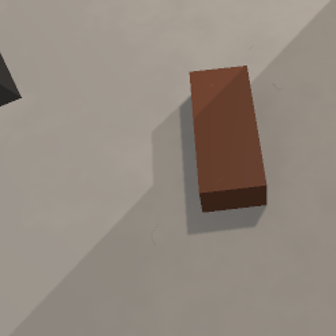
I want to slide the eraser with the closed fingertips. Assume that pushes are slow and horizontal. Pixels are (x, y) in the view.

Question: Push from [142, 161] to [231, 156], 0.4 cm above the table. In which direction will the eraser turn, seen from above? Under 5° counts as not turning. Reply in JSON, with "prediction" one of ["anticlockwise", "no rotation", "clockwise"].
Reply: {"prediction": "anticlockwise"}
